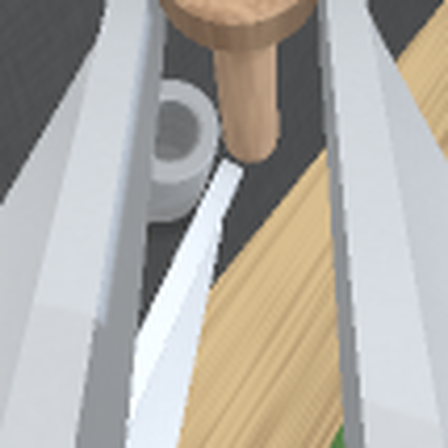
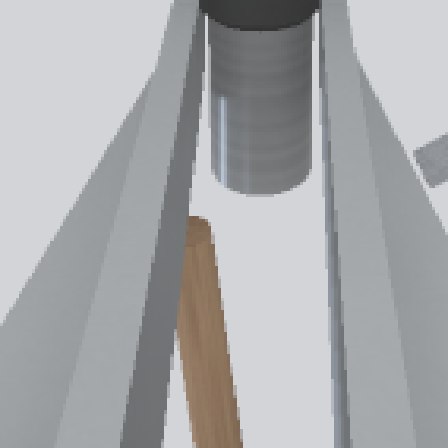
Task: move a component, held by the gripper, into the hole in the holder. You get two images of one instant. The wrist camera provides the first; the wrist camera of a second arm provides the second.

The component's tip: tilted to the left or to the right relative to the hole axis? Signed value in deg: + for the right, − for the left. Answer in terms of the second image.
-6

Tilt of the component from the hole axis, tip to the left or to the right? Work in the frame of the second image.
left

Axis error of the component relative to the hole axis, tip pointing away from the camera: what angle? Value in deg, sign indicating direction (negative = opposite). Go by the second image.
3

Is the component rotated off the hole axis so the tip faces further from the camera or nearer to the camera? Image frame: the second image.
further

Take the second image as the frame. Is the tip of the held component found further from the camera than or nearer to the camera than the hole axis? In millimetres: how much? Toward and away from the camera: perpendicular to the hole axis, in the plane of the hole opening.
further, 1.7 mm
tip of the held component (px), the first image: (250, 134)
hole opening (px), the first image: (169, 128)
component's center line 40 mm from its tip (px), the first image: (241, 8)
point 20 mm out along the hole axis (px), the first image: (178, 78)
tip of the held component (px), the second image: (186, 232)
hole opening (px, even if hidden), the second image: (261, 166)
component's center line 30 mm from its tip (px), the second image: (216, 429)
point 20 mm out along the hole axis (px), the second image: (262, 300)
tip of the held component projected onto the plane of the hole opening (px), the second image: (184, 161)
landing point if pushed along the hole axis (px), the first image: (242, 157)
